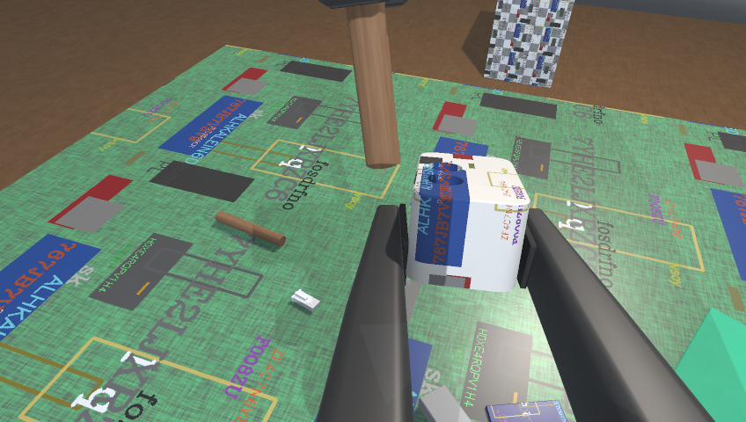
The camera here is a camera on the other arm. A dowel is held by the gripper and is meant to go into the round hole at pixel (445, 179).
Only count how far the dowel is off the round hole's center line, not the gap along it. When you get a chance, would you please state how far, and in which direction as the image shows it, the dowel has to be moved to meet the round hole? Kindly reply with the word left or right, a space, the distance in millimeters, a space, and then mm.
right 18.6 mm
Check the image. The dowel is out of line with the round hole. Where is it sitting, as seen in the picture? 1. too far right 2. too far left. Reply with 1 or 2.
2
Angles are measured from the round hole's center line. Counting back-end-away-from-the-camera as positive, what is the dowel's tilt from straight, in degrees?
-4 degrees
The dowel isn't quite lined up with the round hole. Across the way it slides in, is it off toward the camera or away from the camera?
away
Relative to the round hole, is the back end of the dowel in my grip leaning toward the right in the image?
No
